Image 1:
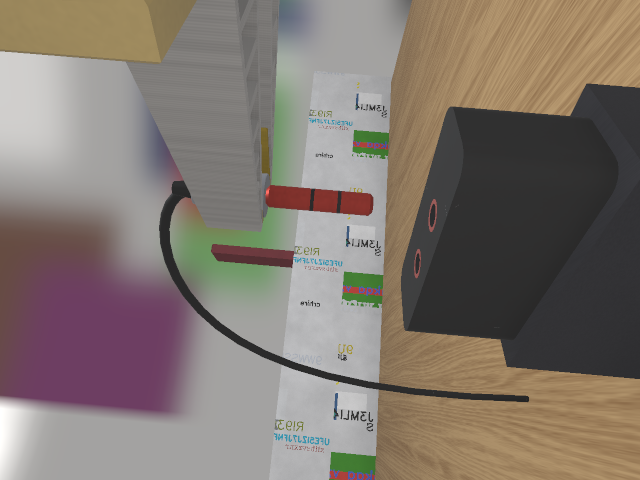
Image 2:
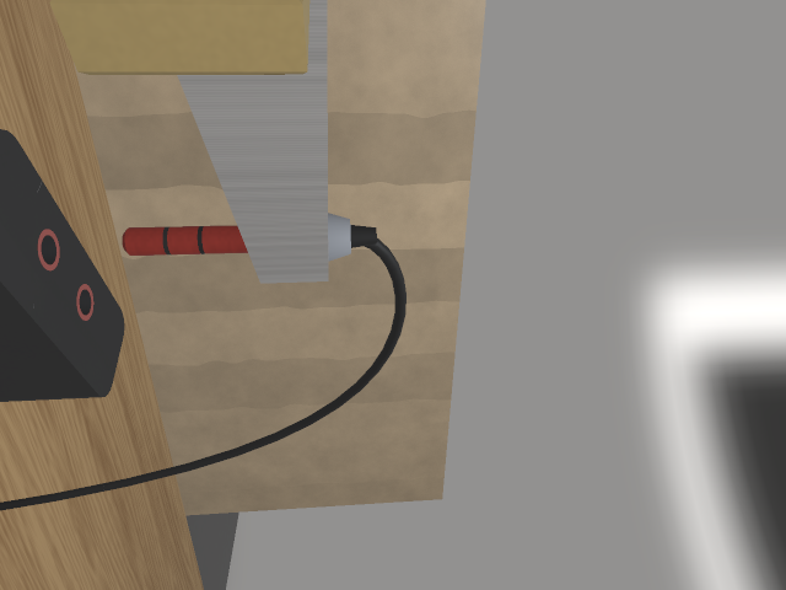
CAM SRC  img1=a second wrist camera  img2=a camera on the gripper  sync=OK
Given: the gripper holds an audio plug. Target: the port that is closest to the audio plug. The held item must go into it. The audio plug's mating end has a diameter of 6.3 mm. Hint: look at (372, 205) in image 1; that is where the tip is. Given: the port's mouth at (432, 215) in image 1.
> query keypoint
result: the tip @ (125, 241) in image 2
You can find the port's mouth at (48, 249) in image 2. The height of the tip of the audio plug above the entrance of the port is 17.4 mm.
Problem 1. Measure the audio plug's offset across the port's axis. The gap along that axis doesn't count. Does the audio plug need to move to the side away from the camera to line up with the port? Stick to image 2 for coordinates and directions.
Yes

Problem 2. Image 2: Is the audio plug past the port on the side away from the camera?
No

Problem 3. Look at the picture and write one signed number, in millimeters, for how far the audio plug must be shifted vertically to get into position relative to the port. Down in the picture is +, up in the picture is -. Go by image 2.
+1 mm

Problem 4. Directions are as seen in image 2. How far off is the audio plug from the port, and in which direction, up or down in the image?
1 mm up
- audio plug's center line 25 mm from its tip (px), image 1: (284, 197)
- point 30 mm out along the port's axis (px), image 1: (327, 206)
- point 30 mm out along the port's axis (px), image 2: (185, 246)
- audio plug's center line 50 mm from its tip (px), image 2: (348, 236)
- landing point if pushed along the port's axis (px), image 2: (44, 243)
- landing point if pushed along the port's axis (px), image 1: (434, 210)
